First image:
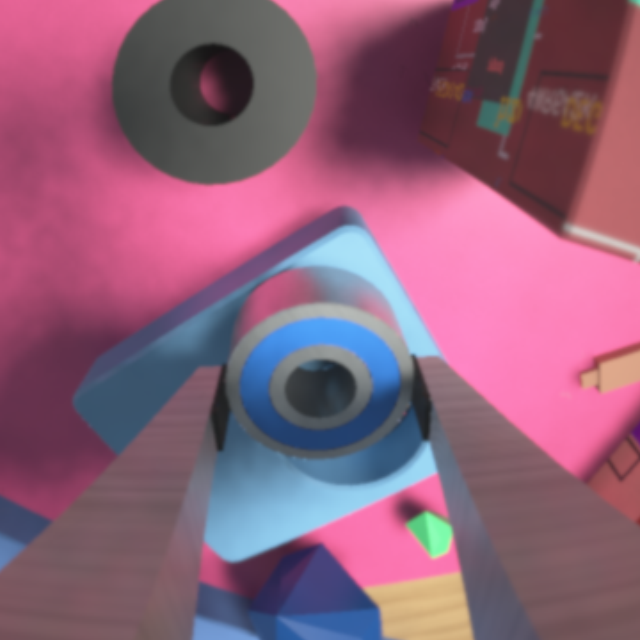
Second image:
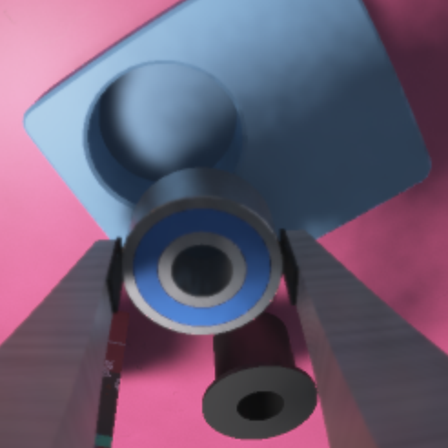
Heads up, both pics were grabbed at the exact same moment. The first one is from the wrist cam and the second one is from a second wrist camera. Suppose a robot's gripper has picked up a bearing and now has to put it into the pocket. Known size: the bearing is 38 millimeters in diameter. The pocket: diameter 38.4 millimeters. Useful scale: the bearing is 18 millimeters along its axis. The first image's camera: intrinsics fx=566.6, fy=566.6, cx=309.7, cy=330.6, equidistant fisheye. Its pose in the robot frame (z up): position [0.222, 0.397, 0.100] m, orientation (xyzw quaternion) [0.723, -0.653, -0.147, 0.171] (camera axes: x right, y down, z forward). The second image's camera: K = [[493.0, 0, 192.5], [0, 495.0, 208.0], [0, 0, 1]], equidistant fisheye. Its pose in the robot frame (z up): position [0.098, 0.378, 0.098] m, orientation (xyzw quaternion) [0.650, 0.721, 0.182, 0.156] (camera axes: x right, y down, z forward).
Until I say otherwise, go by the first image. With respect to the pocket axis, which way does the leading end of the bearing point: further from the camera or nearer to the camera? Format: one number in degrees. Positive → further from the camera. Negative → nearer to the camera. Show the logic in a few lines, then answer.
Leading end at (316, 343)
10 mm back along its center line: (318, 367)
If it were straight, that would be at (317, 365)
The difference has a component of 2.3 px further from the camera
At about 4.14 px/mm, that's 2.3 / 4.14 = 0.6 mm
Its rear end leans asin(0.6 / 10) = 3° that way, so its leading end points nearer to the camera
Answer: -3
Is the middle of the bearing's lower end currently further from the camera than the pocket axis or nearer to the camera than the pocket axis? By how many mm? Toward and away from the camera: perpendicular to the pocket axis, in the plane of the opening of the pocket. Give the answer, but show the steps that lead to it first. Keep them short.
The first image: leading end at (316, 343), pocket at (352, 431)
The second image: leading end at (201, 235), pocket at (164, 142)
Let g be the gap along the axis, d the offset away from the first image's camera, and s the offset to the right in the first image
s ≈ -6.6 mm
In the first image it looks -20.6 mm out along the axis: 0.59 g + 0.8 d + 0.03 s = -20.6
In the second image it looks 23.0 mm out along the axis: 0.35 g - 0.91 d + 0.22 s = 23.0
Solving: g = 1.2 mm, d = -26.4 mm
Answer: nearer, 26.4 mm
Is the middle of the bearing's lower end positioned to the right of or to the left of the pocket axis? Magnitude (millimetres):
left, 6.6 mm
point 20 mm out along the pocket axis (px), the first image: (359, 484)
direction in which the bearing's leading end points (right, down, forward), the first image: [-0.04, -0.49, 0.87]
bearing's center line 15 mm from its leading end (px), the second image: (201, 265)
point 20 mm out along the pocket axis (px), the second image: (160, 175)
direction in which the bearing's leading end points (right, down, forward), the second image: [0.02, -0.42, 0.91]
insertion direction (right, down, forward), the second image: [-0.01, -0.47, 0.88]
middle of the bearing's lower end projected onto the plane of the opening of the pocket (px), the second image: (201, 232)
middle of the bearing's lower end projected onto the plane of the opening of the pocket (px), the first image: (316, 341)
